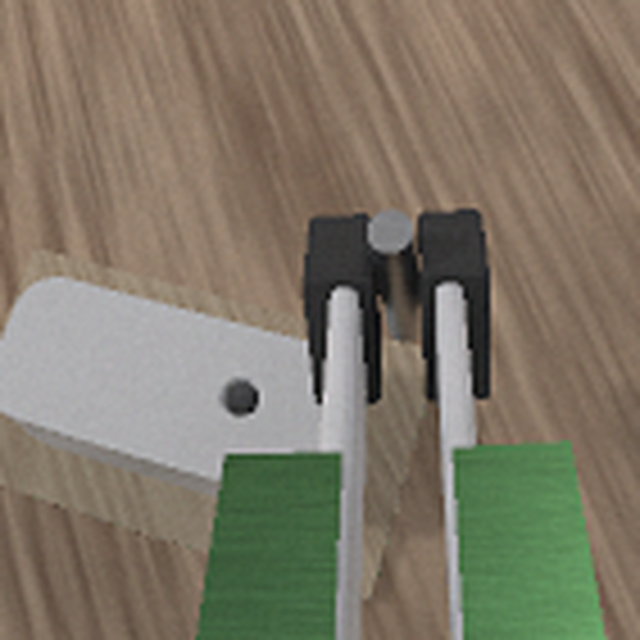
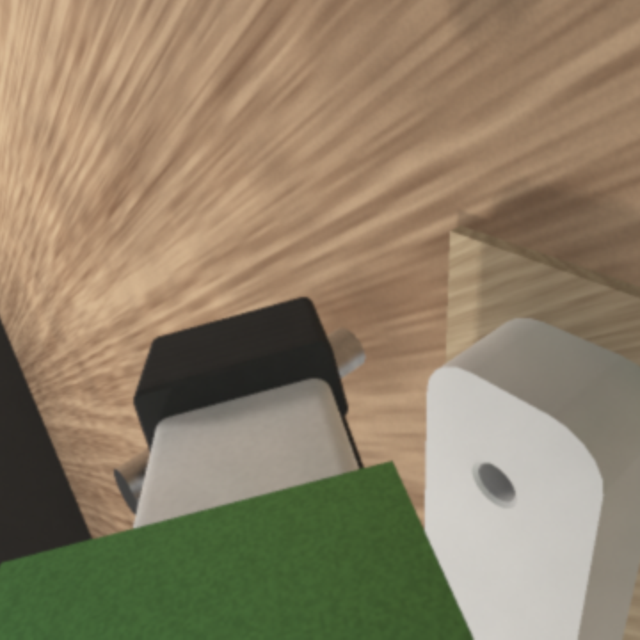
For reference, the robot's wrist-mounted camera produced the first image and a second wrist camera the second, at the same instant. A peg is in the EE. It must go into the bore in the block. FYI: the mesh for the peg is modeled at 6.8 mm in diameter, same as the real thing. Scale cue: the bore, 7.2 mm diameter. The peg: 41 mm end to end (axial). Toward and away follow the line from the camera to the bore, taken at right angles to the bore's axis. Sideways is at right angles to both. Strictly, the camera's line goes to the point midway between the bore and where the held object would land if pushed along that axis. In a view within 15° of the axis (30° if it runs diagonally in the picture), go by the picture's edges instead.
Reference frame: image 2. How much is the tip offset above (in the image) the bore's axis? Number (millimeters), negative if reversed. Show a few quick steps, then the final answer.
Tip at (349, 347), bore at (493, 484)
Gap along the axis ≈ 17.0 mm
Pushed straight in, it lands at (418, 305)
Its miss has a component of 189.0 px toward the top of the picture
Scale that way ≈ 6.27 px/mm
Offset = 189.0 / 6.27 = 30.1 mm
Answer: +30.1
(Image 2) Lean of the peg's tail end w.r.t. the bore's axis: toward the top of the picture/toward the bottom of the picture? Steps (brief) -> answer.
Tip at (349, 347)
30 mm back along its center line: (198, 446)
If it were straight, that would be at (193, 438)
The difference has a component of 8.6 px toward the bottom of the picture
At about 7.4 px/mm, that's 8.6 / 7.4 = 1.2 mm
Its tail end leans asin(1.2 / 30) = 2° that way, so its tip points toward the top of the picture
Answer: down
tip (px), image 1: (406, 324)
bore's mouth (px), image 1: (240, 397)
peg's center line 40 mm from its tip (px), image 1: (390, 234)
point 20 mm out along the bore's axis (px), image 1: (221, 364)
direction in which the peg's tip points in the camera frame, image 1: [0.07, 0.40, 0.91]
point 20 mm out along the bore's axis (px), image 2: (417, 551)
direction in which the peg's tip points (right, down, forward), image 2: [0.79, -0.35, 0.50]
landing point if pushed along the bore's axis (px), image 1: (409, 356)
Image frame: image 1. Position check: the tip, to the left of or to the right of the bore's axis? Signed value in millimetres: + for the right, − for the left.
+33.5
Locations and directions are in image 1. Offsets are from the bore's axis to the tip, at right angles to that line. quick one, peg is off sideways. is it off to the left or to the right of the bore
to the right
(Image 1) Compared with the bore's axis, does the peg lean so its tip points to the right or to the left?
right
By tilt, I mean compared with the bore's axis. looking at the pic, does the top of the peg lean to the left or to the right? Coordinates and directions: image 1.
left
